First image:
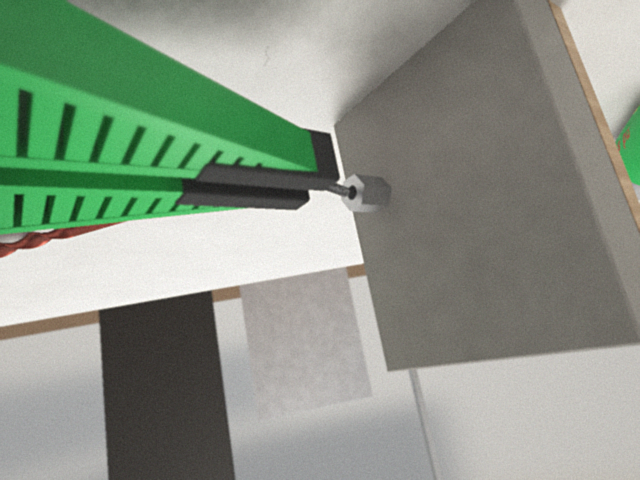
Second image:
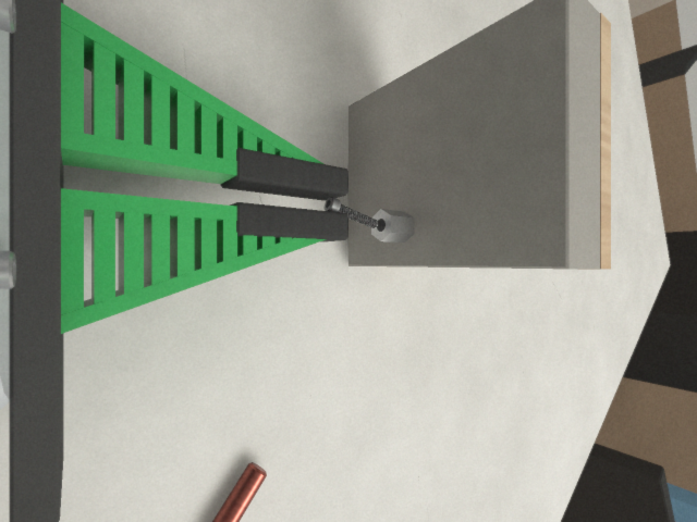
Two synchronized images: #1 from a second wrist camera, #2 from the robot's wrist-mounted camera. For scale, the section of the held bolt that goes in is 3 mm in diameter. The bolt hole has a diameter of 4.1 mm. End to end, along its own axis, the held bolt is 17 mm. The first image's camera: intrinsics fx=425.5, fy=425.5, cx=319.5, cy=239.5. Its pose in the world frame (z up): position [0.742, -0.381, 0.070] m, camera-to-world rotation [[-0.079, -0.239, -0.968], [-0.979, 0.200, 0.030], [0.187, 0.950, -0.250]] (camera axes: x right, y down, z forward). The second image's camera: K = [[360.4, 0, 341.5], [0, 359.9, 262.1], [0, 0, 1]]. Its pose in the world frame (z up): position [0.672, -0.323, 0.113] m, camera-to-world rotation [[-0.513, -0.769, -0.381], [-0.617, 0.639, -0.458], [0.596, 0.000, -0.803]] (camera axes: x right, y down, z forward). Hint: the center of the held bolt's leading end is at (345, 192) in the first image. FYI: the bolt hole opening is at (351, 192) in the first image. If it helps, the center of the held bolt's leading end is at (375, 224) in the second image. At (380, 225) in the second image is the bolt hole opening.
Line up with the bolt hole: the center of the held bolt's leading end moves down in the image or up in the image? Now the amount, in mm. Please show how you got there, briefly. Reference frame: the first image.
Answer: Tip at (345, 192), bolt hole at (351, 192)
Gap along the axis ≈ 2.4 mm
Pushed straight in, it lands at (352, 192)
Its miss has a component of 0.0 px down in the image
Scale that way ≈ 3.71 px/mm
Offset = 0.0 / 3.71 = 0.0 mm
Answer: 0.0 mm

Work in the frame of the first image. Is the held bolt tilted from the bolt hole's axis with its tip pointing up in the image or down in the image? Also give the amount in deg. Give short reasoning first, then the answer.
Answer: Tip at (345, 192)
10 mm back along its center line: (322, 183)
If it were straight, that would be at (314, 189)
The difference has a component of 6.7 px up in the image
At about 4.0 px/mm, that's 6.7 / 4.0 = 1.7 mm
Its rear end leans asin(1.7 / 10) = 10° that way, so its tip points down in the image
Answer: down, 10°

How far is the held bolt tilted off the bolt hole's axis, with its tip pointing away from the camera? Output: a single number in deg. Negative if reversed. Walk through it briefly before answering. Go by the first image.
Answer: Tip at (345, 192)
10 mm back along its center line: (322, 183)
If it were straight, that would be at (314, 189)
The difference has a component of 5.2 px toward the camera
At about 2.33 px/mm, that's 5.2 / 2.33 = 2.2 mm
Its rear end leans asin(2.2 / 10) = 13° that way, so its tip points away from the camera
Answer: 13

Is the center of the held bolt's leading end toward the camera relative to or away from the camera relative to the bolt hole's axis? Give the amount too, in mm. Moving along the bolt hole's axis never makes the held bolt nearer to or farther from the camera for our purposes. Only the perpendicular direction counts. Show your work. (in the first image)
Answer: The first image: tip at (345, 192), bolt hole at (351, 192)
The second image: tip at (375, 224), bolt hole at (380, 225)
Let g be the gap along the axis, d the offset away from the first image's camera, and s the offset downward in the first image
s ≈ 0.0 mm
In the first image it looks 1.8 mm out along the axis: 0.76 g + 0.65 d = 1.8
In the second image it looks -0.1 mm across the axis (down is positive): 0.95 d + 0.32 s = -0.1
Solving: g = 2.5 mm, d = -0.1 mm
Answer: toward, 0.1 mm
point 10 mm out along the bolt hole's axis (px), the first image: (322, 190)
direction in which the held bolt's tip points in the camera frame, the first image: [0.63, 0.13, 0.77]
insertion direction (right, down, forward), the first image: [0.80, 0.00, 0.60]
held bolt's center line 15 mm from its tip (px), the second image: (335, 206)
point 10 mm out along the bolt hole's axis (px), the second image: (355, 223)
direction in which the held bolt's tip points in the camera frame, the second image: [0.80, 0.27, 0.53]
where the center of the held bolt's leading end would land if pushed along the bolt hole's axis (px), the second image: (380, 224)
